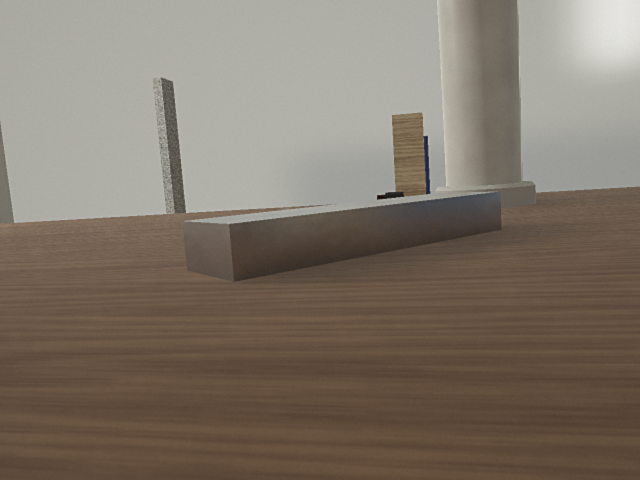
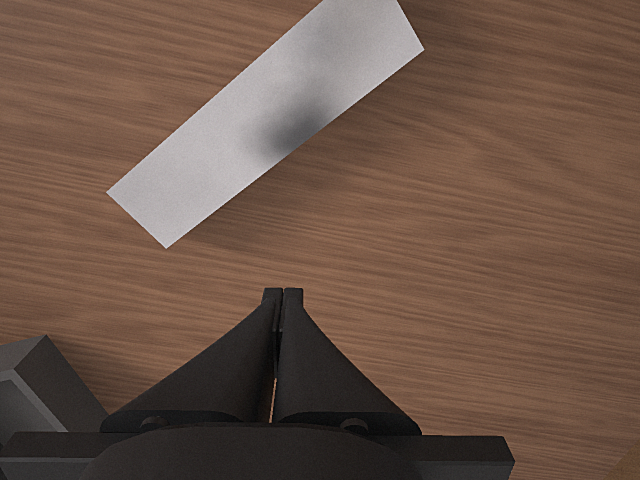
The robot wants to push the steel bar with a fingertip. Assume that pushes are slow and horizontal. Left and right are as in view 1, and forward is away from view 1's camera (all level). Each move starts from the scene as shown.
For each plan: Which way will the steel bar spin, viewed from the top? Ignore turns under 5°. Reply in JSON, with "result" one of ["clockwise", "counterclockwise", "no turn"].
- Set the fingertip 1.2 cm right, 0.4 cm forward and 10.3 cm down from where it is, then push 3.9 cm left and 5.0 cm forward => {"result": "counterclockwise"}
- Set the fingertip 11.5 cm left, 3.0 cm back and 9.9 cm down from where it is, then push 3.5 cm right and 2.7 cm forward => {"result": "no turn"}
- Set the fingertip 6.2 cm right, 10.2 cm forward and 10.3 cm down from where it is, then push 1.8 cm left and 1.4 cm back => {"result": "no turn"}
